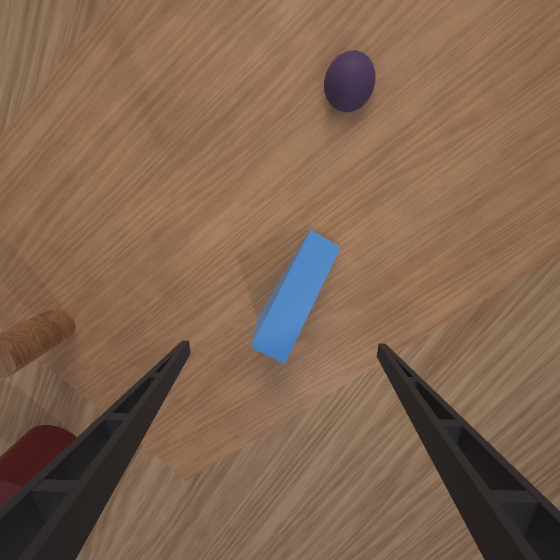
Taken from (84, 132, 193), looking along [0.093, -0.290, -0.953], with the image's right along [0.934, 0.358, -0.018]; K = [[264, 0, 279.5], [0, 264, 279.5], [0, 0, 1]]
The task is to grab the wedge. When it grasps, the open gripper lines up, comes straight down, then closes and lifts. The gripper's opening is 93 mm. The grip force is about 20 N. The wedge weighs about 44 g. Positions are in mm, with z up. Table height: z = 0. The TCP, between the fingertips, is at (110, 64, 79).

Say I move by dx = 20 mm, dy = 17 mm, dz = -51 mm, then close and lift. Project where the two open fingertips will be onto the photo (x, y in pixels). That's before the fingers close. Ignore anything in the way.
(250, 295) and (390, 296)

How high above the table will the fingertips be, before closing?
28 mm

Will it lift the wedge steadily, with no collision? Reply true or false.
false

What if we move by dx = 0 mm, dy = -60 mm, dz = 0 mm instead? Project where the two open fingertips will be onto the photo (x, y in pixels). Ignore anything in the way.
(162, 434) and (327, 437)

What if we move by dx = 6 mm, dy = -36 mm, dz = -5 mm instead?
(186, 399) and (354, 402)

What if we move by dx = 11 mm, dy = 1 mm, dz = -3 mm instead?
(212, 349) and (394, 352)

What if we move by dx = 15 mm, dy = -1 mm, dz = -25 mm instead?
(228, 334) and (385, 336)

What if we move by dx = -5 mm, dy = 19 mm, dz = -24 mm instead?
(204, 293) and (371, 295)

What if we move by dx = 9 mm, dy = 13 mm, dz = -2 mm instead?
(216, 329) and (405, 331)

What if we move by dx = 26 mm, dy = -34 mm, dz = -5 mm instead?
(222, 406) and (389, 409)

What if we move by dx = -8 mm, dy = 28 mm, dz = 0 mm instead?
(189, 293) and (391, 295)
